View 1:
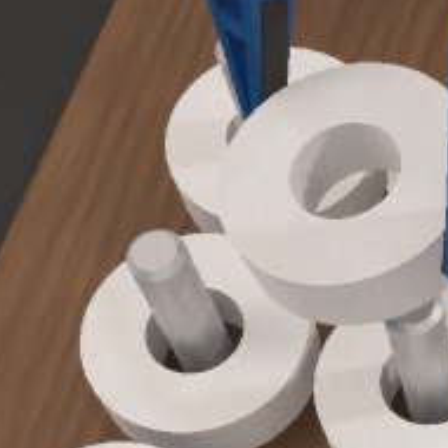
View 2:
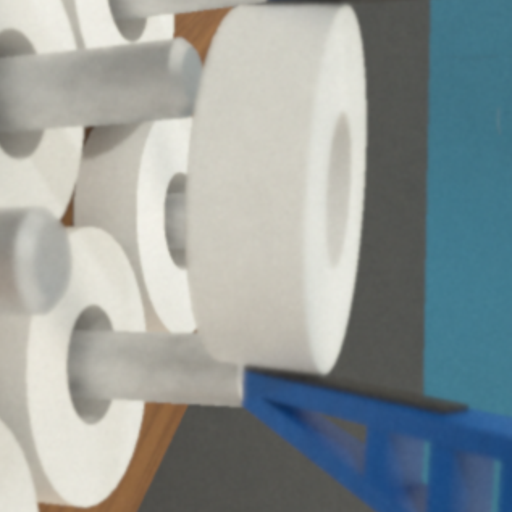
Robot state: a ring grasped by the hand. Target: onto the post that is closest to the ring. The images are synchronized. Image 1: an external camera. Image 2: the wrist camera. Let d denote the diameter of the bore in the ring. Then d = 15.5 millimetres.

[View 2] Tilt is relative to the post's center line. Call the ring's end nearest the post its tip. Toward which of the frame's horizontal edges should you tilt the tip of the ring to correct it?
Toward the bottom edge
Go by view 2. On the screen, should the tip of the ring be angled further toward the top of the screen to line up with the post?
No
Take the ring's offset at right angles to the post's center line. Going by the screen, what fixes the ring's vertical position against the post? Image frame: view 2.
Bring it higher
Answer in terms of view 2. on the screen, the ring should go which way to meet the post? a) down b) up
b
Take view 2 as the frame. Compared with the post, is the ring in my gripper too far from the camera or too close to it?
It's too close to the camera.
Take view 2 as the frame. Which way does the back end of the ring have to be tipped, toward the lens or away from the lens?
Toward the lens
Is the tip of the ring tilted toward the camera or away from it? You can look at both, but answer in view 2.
toward
